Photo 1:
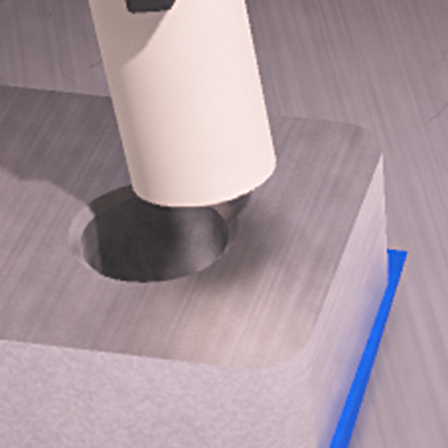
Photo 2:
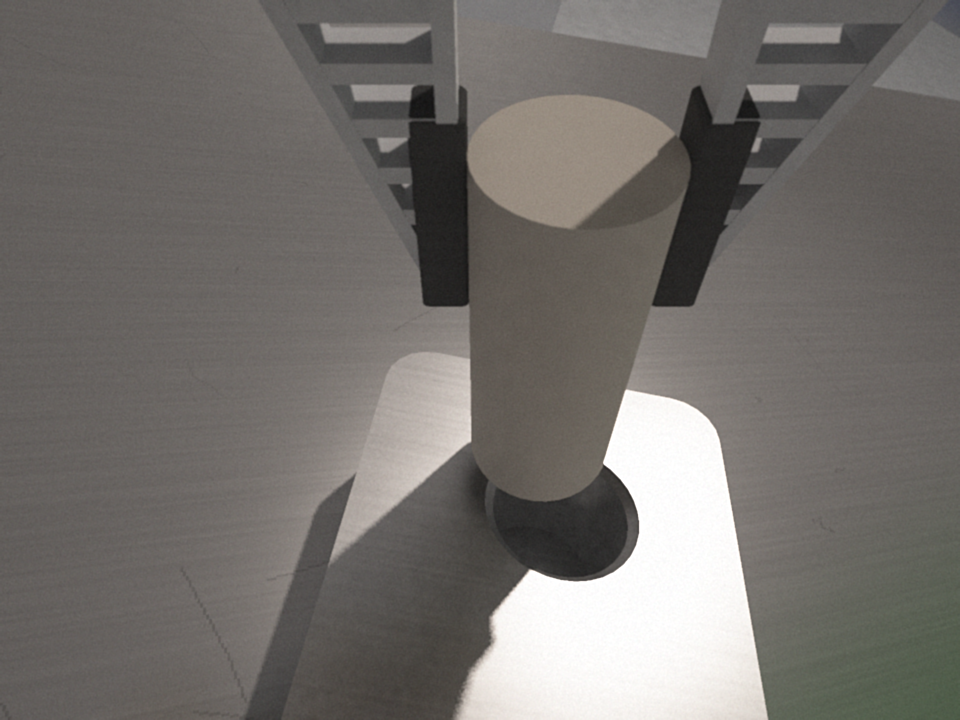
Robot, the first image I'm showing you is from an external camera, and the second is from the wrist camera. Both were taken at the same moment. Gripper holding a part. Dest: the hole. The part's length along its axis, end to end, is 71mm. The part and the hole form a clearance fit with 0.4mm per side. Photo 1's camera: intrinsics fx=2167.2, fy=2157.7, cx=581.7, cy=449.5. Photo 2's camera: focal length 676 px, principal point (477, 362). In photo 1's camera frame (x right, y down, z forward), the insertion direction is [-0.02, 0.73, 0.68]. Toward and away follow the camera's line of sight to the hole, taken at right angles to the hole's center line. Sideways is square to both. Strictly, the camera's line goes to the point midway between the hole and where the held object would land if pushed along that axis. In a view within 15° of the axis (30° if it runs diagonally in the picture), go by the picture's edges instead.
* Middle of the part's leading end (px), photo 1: (205, 177)
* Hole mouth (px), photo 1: (153, 230)
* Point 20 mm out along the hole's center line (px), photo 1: (141, 147)
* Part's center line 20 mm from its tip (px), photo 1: (185, 84)
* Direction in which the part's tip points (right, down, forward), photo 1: [0.10, 0.83, 0.55]
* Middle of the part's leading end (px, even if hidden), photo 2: (538, 441)
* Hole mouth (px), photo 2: (563, 508)
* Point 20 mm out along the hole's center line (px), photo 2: (588, 450)
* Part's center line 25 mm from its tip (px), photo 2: (548, 370)
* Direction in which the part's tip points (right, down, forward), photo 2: [0.00, 0.61, 0.79]
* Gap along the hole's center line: 8.7 mm
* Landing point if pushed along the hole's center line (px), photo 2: (529, 466)
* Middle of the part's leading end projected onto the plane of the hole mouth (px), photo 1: (209, 212)

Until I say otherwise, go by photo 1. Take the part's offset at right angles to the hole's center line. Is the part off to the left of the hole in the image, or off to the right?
It's off to the right.

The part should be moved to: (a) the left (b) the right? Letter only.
a

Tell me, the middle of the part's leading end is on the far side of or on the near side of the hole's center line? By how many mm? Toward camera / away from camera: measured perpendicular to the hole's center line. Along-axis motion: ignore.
3.9 mm to the far side

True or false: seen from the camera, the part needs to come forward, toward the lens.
True

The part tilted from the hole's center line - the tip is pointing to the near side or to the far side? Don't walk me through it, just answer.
Near side

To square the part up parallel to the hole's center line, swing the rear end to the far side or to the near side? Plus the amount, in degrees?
10.3 degrees to the near side

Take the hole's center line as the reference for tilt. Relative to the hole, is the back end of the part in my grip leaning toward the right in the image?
No

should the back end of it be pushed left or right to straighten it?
right

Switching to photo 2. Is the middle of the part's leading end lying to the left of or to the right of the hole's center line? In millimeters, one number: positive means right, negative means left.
-9.8

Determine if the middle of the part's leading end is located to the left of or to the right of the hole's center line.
Left

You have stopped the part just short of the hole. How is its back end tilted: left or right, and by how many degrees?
Left, 5.5°
